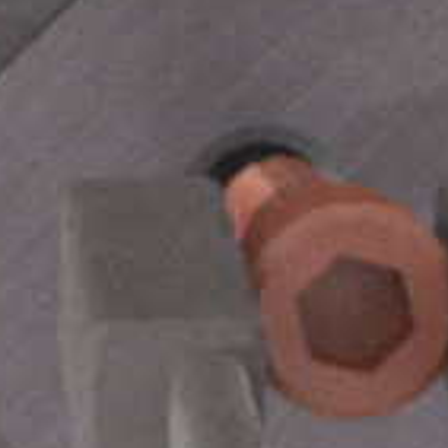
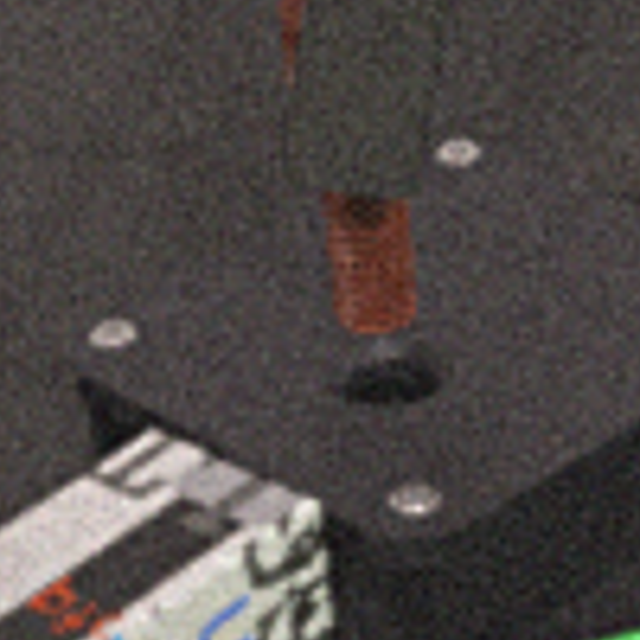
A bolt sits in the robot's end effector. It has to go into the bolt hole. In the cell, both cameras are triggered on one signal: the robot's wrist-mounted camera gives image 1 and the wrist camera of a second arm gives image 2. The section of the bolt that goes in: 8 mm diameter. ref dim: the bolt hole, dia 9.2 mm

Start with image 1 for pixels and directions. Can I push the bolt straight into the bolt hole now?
Not yet. Shift the bolt 1 mm down in the image. Then push it straight in.
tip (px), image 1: (278, 215)
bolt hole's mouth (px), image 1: (264, 211)
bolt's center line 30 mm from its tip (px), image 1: (347, 304)
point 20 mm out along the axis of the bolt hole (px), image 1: (305, 266)
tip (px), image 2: (375, 313)
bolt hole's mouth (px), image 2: (390, 372)
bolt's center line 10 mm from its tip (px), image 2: (367, 220)
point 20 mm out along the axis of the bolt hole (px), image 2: (374, 188)
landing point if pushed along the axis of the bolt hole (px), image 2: (380, 372)
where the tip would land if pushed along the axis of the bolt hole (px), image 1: (265, 198)
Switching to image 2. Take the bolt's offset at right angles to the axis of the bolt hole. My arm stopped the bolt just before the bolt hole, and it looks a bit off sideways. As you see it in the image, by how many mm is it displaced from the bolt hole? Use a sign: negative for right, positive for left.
+1 mm
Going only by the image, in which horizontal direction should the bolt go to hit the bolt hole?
Rightward
